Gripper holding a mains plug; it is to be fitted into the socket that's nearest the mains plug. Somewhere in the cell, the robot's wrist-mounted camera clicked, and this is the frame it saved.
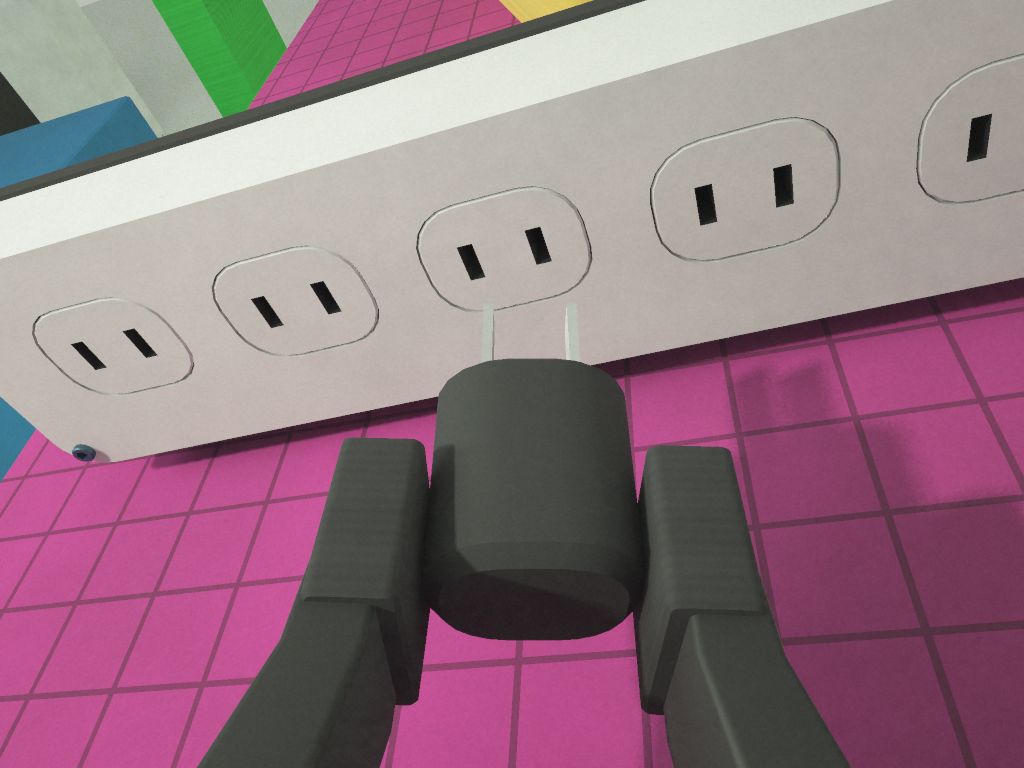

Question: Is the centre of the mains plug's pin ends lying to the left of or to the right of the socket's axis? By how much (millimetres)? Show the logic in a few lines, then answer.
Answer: Tip at [529, 316], socket at [504, 254]
Gap along the axis ≈ 21.4 mm
Pushed straight in, it lands at [531, 238]
Its miss has a component of 26.0 px to the right
Scale that way ≈ 5.6 px/mm
Offset = 26.0 / 5.6 = 4.6 mm
Answer: 4.6 mm right
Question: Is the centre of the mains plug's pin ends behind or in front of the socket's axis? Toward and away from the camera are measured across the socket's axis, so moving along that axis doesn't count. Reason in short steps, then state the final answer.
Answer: Tip at [529, 316], socket at [504, 254]
Gap along the axis ≈ 21.4 mm
Pushed straight in, it lands at [531, 238]
Its miss has a component of 17.2 px toward the viewer
Scale that way ≈ 4.66 px/mm
Offset = 17.2 / 4.66 = 3.7 mm
Answer: in front
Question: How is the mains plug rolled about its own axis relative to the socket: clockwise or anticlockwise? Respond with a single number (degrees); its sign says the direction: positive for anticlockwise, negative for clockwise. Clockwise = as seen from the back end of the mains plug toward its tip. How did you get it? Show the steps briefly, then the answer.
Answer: Across its tip, its midline runs from [484, 316] to [575, 316]
Matched to the socket, that would run from [487, 325] to [573, 306]
So it's rolled about 17° clockwise
Answer: -17
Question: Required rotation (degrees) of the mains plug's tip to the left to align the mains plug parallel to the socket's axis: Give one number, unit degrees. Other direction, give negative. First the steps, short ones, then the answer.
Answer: Tip at [529, 316]
30 mm back along its center line: [531, 476]
If it were straight, that would be at [527, 466]
The difference has a component of 5.3 px to the right
At about 7.67 px/mm, that's 5.3 / 7.67 = 0.7 mm
Its back end leans asin(0.7 / 30) = 1° that way, so its tip points to the left
Answer: -1
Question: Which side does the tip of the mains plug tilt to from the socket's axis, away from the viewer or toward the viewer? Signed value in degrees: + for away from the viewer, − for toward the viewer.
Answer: -4
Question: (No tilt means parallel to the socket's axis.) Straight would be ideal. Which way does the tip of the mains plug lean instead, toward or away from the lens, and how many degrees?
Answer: Toward the lens, 4°
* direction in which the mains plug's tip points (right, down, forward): [0.01, -0.76, 0.65]
